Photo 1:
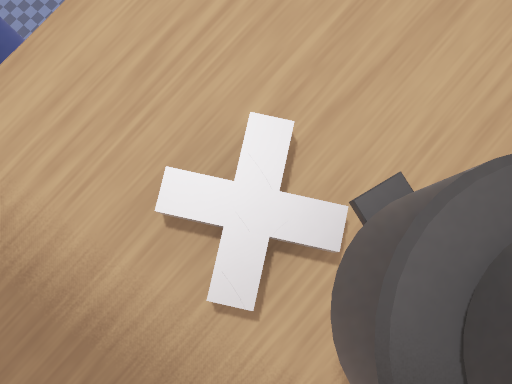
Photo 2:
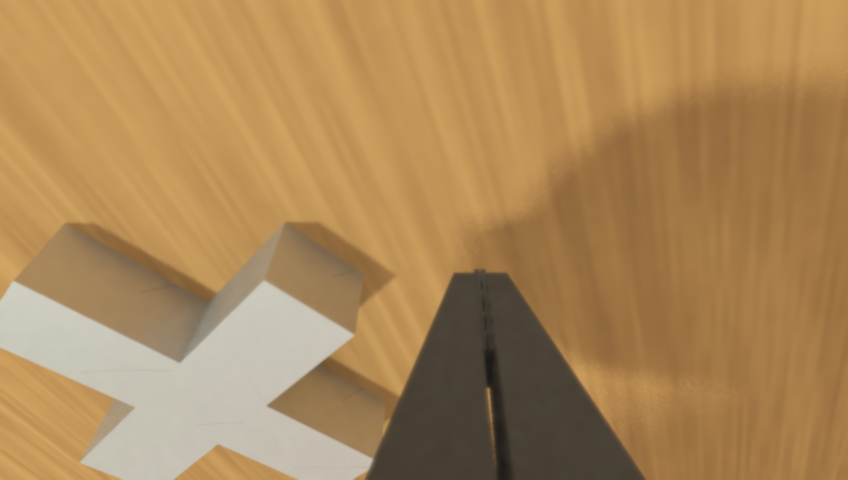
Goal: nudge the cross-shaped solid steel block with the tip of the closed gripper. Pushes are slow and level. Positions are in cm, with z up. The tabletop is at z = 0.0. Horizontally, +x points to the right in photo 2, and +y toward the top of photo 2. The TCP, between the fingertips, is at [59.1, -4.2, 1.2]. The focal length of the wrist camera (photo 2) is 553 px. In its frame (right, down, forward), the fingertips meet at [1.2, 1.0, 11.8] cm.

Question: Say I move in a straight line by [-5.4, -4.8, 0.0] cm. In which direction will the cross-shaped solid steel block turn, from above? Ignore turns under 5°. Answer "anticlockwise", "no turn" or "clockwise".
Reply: clockwise

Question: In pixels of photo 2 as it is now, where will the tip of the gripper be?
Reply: [265, 417]

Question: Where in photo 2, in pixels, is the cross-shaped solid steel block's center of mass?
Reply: [213, 374]

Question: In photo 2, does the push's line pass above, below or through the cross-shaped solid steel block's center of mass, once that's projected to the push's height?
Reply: Below it

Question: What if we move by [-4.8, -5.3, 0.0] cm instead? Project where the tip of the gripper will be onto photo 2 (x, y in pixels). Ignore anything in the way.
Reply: [290, 428]

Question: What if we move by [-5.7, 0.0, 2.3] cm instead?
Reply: [172, 370]
